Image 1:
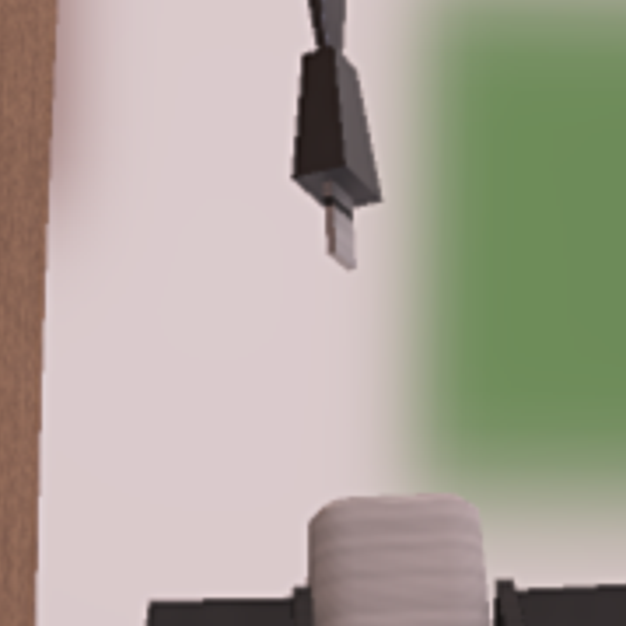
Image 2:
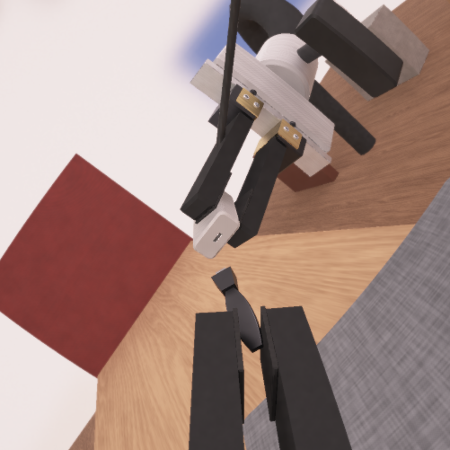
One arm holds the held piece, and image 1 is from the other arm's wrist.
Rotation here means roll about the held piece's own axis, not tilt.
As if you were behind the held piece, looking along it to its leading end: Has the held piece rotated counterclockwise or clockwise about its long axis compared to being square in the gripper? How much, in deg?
counterclockwise, 25°

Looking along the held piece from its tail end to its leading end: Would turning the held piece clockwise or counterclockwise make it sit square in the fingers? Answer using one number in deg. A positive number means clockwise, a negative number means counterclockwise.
25

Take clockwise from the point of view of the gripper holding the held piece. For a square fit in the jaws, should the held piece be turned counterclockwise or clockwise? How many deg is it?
clockwise, 25°

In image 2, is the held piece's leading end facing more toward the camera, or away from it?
away

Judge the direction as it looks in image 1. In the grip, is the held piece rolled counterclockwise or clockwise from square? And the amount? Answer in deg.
clockwise, 25°

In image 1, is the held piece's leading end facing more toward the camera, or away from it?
toward
